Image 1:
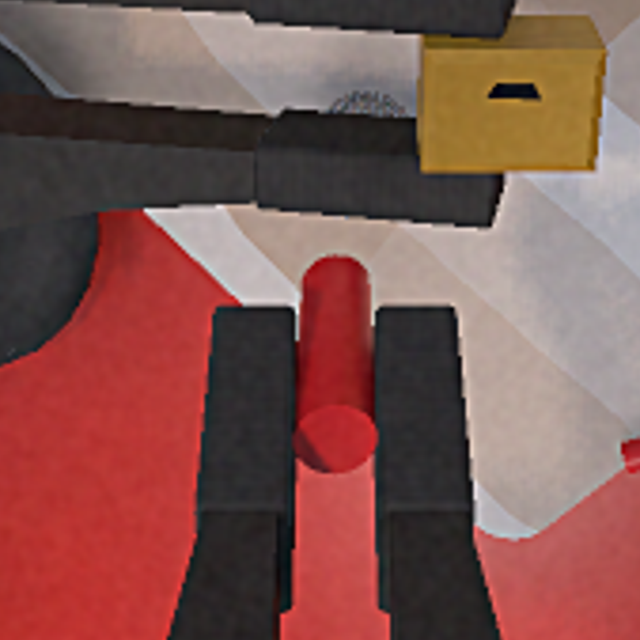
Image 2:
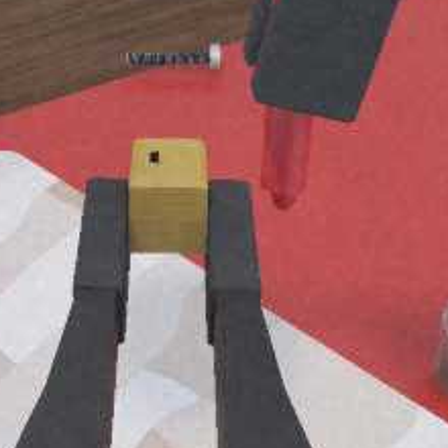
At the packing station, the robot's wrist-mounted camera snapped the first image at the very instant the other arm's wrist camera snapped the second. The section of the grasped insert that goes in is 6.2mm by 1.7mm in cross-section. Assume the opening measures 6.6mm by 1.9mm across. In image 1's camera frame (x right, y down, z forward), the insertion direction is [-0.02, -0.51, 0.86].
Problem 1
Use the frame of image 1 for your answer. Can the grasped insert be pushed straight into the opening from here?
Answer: No. Twist the grasped insert 31° clockwise, as seen from its back end. Shift the grasped insert 24 mm right and 19 mm toward the camera. Then slide it straight in.
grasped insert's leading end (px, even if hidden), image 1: (335, 269)
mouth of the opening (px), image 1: (514, 91)
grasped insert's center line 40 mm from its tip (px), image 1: (335, 436)
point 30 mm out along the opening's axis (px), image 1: (545, 187)
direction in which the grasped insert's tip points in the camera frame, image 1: [-0.02, -0.51, 0.86]
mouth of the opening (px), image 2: (154, 157)
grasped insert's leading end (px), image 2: (279, 207)
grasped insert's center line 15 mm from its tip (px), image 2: (287, 128)
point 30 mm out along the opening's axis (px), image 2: (155, 5)
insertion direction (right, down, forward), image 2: [-0.01, 0.87, 0.49]
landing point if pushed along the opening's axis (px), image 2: (279, 208)
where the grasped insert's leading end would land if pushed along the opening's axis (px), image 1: (335, 268)
